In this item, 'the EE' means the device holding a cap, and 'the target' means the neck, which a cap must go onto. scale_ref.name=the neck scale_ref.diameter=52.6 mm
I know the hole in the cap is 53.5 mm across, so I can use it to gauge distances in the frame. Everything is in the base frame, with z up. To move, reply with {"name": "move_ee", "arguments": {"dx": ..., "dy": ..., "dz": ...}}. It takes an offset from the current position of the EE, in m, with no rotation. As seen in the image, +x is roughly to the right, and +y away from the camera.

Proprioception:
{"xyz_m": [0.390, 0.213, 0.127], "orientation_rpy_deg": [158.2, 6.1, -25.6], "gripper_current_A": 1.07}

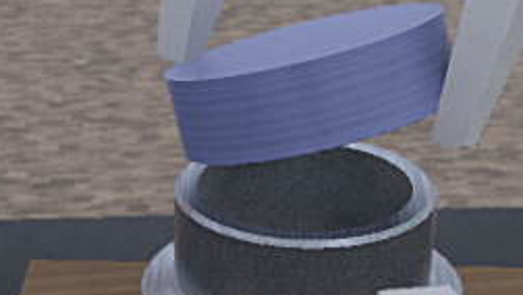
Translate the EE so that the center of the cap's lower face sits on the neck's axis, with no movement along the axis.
{"name": "move_ee", "arguments": {"dx": -0.003, "dy": -0.006, "dz": 0.000}}
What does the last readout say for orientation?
[158.2, 6.1, -25.6]
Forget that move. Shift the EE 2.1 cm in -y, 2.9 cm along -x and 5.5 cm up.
{"name": "move_ee", "arguments": {"dx": -0.029, "dy": -0.021, "dz": 0.055}}
